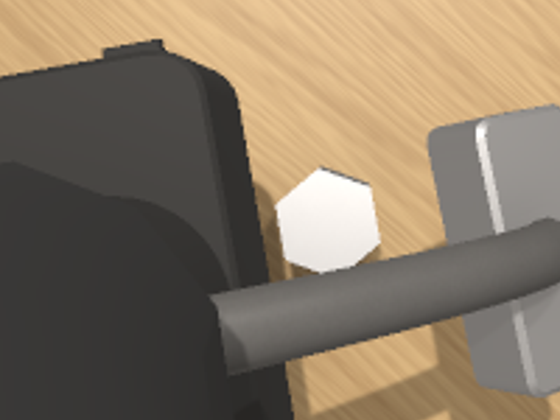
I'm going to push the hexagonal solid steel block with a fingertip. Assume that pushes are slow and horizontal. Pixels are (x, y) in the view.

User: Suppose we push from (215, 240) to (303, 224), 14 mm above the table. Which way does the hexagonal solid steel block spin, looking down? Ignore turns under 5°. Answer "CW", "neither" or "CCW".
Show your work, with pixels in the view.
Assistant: In the view, it goes mostly right.
The center of mass is at (329, 219).
The push's line passes through the center of mass.
Pushing right, through the center of mass, slides it with almost no turn.
Answer: neither
